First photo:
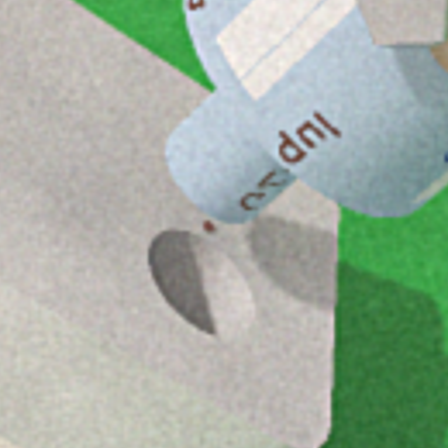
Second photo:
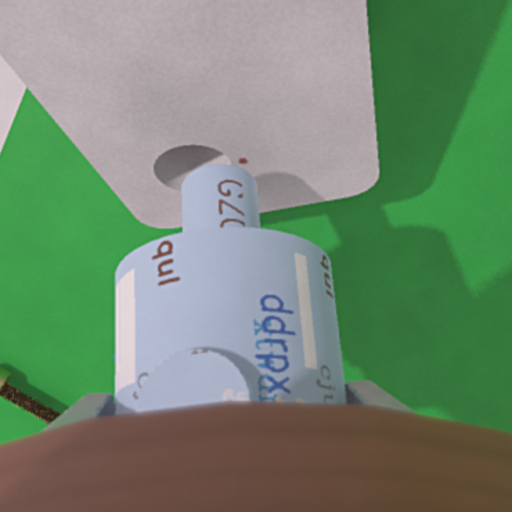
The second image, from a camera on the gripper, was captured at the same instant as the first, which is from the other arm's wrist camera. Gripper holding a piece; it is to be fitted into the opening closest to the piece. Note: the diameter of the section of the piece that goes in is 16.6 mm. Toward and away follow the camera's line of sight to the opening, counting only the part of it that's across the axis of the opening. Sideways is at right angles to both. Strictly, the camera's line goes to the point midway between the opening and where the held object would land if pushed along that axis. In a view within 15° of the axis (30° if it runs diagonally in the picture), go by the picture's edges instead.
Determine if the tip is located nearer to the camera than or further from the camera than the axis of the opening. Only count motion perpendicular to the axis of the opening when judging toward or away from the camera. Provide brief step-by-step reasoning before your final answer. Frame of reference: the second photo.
The second photo: tip at [219, 184], opening at [193, 170]
The first photo: tip at [210, 178], opening at [202, 283]
Let g be the gap along the axis, d the offset away from the second photo's camera, and s the offset to the right in the second photo
s ≈ 5.8 mm
In the second photo it looks 3.2 mm out along the axis: 0.81 g + 0.58 d - 0.01 s = 3.2
In the first photo it looks -9.9 mm across the axis (down is positive): 0.99 d - 0.15 s = -9.9
Solving: g = 10.6 mm, d = -9.1 mm
Answer: Nearer
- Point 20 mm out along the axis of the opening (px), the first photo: [288, 200]
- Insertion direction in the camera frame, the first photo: [-0.63, 0.51, 0.58]
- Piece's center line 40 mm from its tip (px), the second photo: [228, 358]
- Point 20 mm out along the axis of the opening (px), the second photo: [195, 243]
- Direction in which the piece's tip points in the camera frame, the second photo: [-0.06, -0.95, 0.31]
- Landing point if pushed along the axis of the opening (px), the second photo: [217, 145]
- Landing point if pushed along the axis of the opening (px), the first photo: [167, 221]
